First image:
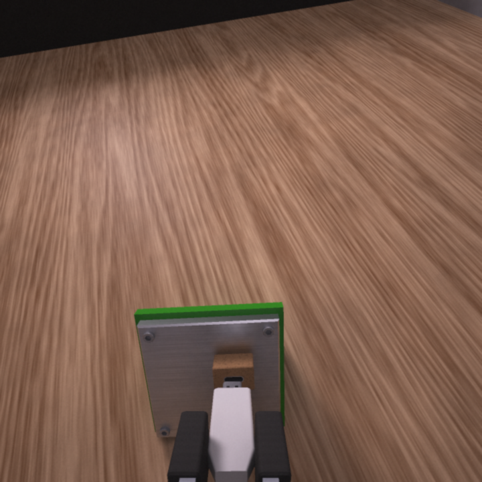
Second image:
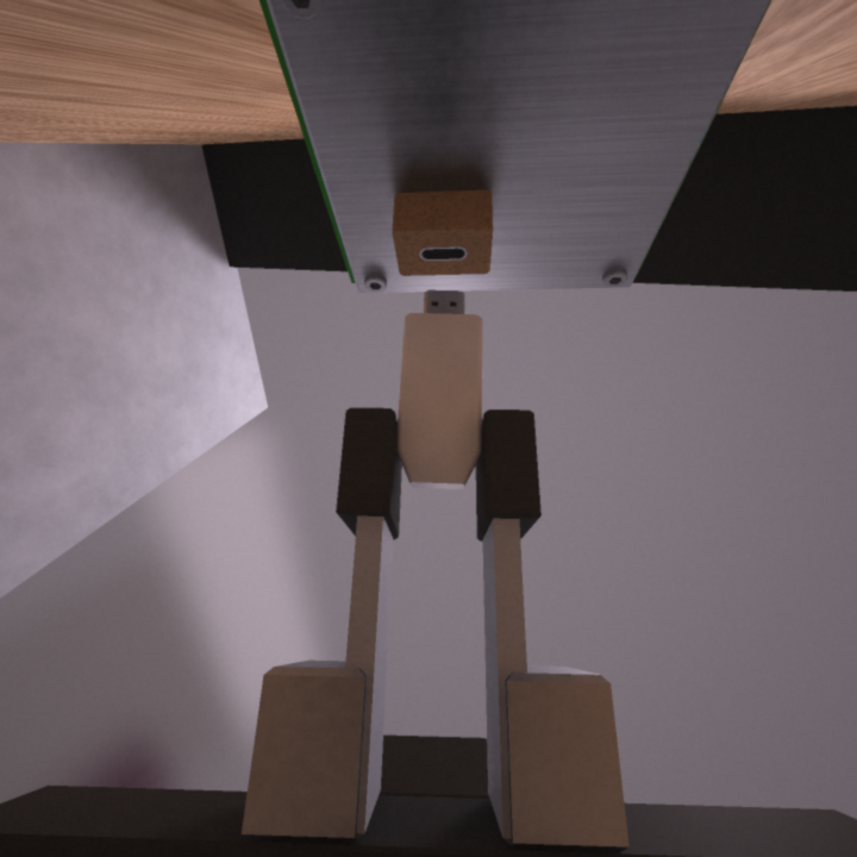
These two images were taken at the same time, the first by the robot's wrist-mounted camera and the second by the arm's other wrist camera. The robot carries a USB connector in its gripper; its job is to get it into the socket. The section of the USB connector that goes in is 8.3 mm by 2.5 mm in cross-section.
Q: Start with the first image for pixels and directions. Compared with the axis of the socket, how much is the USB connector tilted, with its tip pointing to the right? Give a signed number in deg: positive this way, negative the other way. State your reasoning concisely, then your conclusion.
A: Tip at (232, 383)
30 mm back along its center line: (231, 447)
If it were straight, that would be at (230, 452)
The difference has a component of 1.3 px to the right
At about 2.97 px/mm, that's 1.3 / 2.97 = 0.4 mm
Its rear end leans asin(0.4 / 30) = 1° that way, so its tip points to the left
=> -1
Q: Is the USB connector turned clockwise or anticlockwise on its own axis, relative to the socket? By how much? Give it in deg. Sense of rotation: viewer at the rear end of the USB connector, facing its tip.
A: 3 deg clockwise
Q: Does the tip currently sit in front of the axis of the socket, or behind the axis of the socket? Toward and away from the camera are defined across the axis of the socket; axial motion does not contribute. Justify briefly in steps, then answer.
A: The first image: tip at (232, 383), socket at (233, 379)
The second image: tip at (444, 293), socket at (443, 253)
Let g be the gap along the axis, d the offset away from the first image's camera, and s the offset to the right in the first image
s ≈ -0.5 mm
In the first image it looks 1.6 mm out along the axis: 0.68 g + 0.73 d = 1.6
In the second image it looks 7.5 mm out along the axis: 0.75 g - 0.67 d - 0.02 s = 7.5
Solving: g = 6.5 mm, d = -3.9 mm
=> in front
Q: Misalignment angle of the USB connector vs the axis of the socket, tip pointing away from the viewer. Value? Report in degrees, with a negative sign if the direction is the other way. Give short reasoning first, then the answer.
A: Tip at (232, 383)
30 mm back along its center line: (231, 447)
If it were straight, that would be at (230, 452)
The difference has a component of 5.2 px toward the viewer
At about 2.22 px/mm, that's 5.2 / 2.22 = 2.3 mm
Its rear end leans asin(2.3 / 30) = 4° that way, so its tip points away from the viewer
=> +4
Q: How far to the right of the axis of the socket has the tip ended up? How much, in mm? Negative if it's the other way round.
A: -0.5
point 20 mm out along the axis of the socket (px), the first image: (232, 417)
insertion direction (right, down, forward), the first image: [0.00, -0.28, 0.96]
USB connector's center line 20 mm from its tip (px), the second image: (441, 383)
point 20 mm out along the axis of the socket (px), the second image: (441, 339)
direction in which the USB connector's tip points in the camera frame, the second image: [0.04, -0.95, 0.30]
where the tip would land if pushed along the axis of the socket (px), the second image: (445, 267)
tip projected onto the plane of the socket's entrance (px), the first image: (232, 372)
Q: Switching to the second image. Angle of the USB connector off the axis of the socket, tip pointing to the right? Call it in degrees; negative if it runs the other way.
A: +1
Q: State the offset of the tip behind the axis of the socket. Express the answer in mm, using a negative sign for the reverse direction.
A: +3.9
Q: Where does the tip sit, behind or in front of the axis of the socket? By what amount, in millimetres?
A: 3.9 mm behind
